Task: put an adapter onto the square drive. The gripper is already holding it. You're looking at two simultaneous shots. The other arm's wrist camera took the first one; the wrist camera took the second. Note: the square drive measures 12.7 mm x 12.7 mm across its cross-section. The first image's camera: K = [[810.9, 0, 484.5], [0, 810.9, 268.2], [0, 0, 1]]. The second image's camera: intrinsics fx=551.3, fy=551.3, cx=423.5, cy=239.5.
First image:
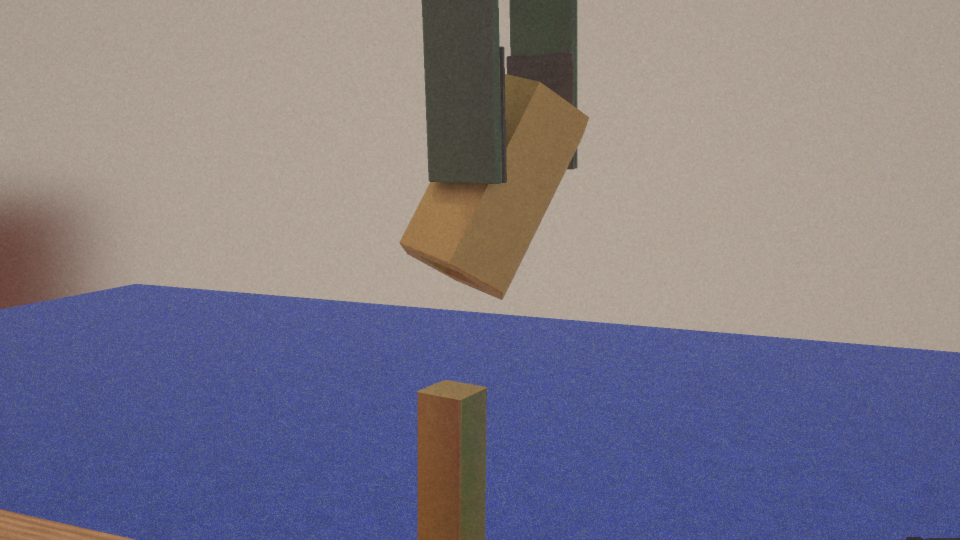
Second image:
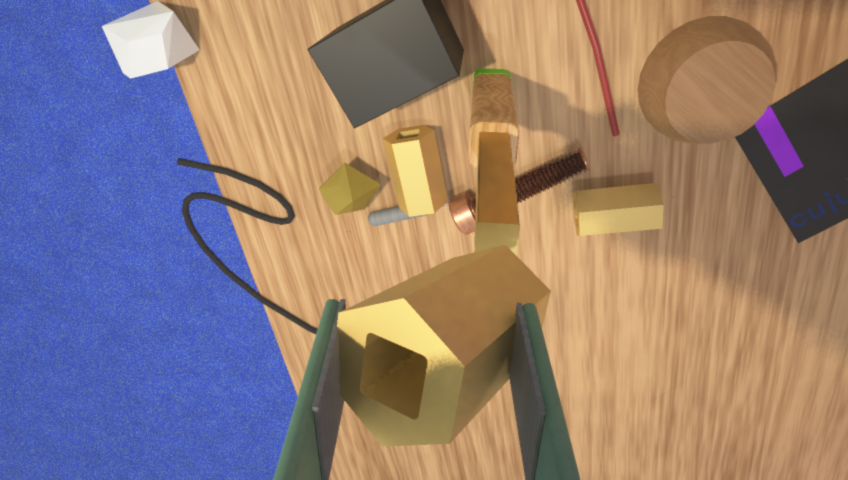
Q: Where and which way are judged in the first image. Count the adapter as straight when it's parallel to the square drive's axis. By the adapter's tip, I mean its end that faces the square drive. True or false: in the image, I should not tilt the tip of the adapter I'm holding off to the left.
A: True

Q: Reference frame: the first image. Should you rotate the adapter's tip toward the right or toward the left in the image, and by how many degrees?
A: Toward the right, 26°

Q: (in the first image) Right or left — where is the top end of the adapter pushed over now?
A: It is pushed over to the right.

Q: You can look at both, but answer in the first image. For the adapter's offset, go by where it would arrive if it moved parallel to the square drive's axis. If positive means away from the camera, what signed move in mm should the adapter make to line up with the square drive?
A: -1.3 mm

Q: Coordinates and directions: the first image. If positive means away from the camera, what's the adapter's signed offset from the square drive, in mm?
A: +1.3 mm

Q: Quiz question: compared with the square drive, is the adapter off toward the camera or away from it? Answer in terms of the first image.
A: Away from it

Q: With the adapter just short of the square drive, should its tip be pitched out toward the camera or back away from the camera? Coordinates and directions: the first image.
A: Back away from the camera

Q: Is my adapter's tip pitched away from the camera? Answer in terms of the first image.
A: No.
